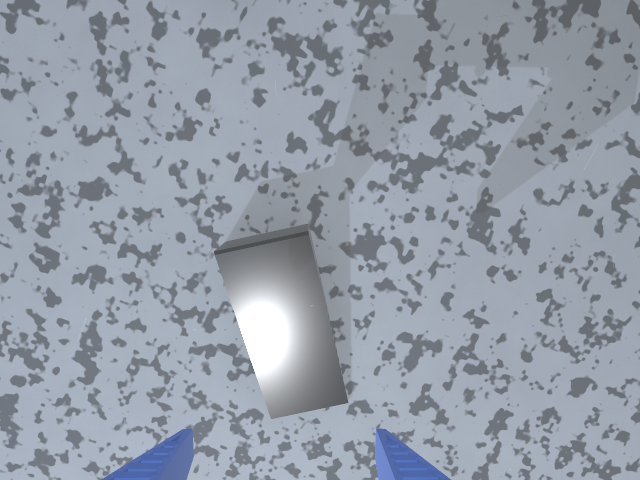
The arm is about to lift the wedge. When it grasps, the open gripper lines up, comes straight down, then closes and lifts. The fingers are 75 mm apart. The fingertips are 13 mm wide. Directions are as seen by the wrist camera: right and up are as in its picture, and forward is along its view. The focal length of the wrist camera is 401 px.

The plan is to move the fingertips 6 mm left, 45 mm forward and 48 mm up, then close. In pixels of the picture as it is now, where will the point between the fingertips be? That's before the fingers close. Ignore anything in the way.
[281, 307]

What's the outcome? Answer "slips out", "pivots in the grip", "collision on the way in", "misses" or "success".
misses

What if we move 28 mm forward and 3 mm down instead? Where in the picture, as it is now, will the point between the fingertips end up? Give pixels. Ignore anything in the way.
[289, 420]

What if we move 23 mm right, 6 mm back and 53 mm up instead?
[340, 317]

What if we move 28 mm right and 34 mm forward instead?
[347, 408]
